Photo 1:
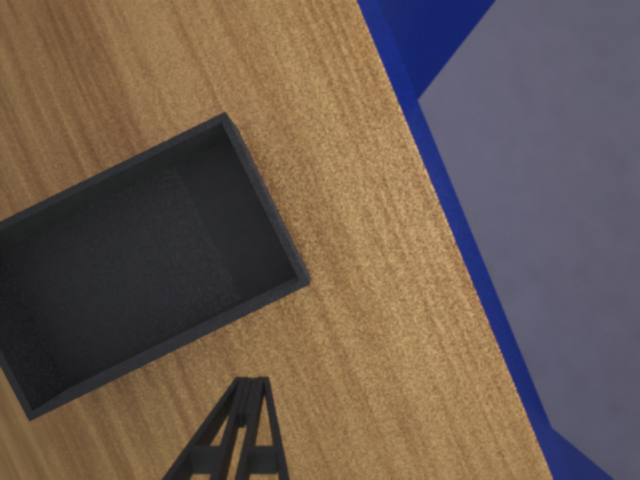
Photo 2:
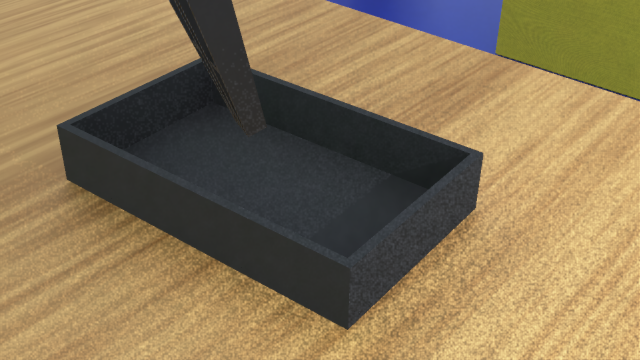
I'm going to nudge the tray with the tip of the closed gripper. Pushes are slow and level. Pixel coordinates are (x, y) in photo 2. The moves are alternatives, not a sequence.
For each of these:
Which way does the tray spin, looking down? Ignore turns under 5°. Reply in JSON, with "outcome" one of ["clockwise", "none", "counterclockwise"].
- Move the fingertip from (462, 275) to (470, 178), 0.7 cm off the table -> {"outcome": "counterclockwise"}
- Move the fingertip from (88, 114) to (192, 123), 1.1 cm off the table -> {"outcome": "clockwise"}
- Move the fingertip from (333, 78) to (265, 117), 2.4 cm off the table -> {"outcome": "counterclockwise"}
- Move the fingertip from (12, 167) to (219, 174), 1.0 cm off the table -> {"outcome": "clockwise"}
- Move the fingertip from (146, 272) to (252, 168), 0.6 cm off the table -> {"outcome": "clockwise"}
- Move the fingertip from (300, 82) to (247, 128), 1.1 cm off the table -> {"outcome": "counterclockwise"}
